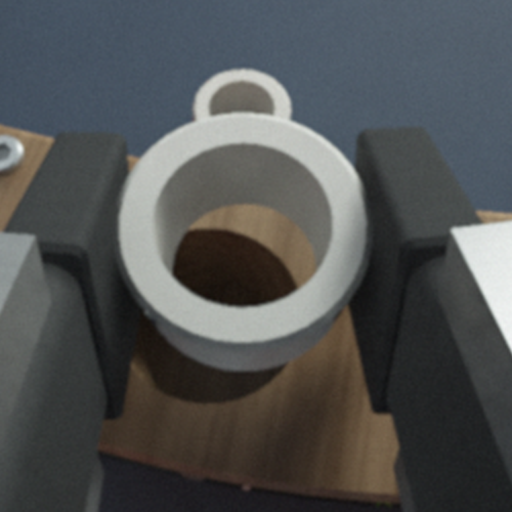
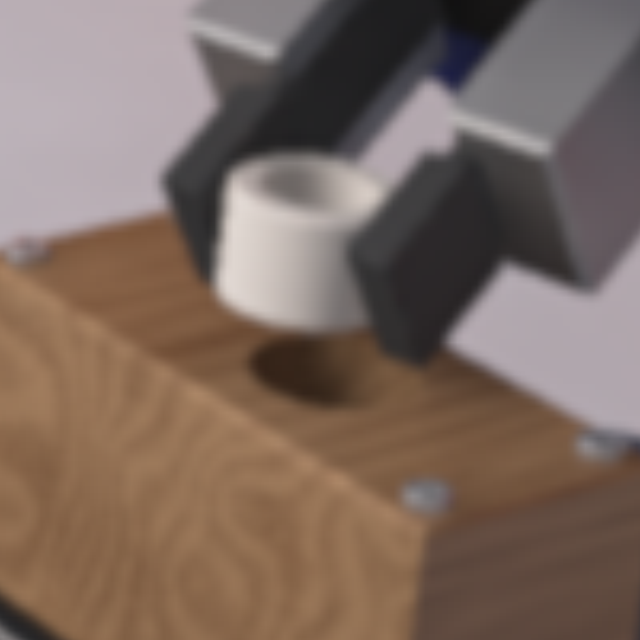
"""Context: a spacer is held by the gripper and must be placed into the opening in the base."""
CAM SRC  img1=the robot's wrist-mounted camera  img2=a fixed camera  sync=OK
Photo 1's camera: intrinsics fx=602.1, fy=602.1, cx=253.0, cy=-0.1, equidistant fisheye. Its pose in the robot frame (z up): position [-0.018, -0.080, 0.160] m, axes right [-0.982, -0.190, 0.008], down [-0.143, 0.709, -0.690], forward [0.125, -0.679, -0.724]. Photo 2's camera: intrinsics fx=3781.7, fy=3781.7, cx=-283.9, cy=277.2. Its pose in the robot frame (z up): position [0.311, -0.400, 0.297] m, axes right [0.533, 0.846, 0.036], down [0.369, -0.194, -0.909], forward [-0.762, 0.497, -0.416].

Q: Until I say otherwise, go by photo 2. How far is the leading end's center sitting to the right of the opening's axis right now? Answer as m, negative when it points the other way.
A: -0.0050

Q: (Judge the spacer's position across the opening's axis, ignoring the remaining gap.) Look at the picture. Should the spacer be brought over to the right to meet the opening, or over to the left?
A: right

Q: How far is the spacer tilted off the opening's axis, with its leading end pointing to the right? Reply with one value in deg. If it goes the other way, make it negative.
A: -1

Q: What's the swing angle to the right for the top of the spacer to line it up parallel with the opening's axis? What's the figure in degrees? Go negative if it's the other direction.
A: -1
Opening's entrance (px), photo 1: (207, 312)
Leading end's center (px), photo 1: (244, 269)
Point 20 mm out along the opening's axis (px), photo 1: (194, 260)
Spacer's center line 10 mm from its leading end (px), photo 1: (243, 238)
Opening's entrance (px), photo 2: (335, 371)
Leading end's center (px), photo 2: (304, 293)
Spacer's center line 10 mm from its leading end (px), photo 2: (314, 220)
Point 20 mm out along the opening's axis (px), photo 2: (352, 228)
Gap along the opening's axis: 0.0101 m
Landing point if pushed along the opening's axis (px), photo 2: (296, 365)
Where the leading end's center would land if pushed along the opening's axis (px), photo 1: (244, 294)

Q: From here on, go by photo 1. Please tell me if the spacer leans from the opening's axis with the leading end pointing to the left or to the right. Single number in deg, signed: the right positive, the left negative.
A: 0

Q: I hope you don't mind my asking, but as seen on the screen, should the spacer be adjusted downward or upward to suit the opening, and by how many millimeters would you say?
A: Downward, 2.4 mm

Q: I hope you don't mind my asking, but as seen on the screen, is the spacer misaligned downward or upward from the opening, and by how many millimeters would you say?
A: Upward, 2.4 mm
